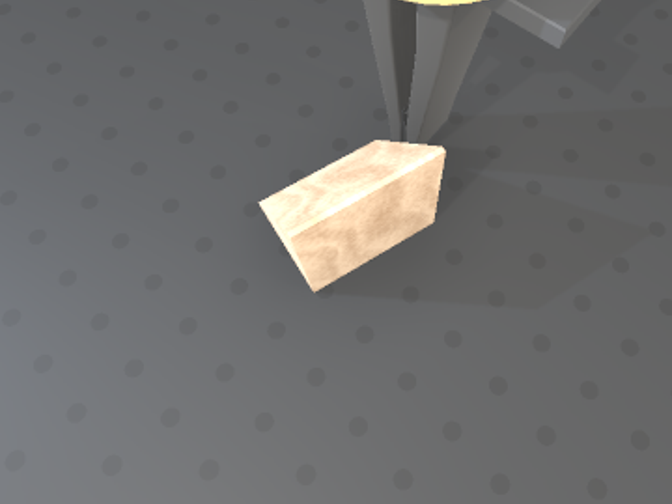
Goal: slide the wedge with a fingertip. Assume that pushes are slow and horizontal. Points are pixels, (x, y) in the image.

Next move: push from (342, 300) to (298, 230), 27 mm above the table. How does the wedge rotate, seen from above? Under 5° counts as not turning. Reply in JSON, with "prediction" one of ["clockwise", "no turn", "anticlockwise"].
{"prediction": "clockwise"}
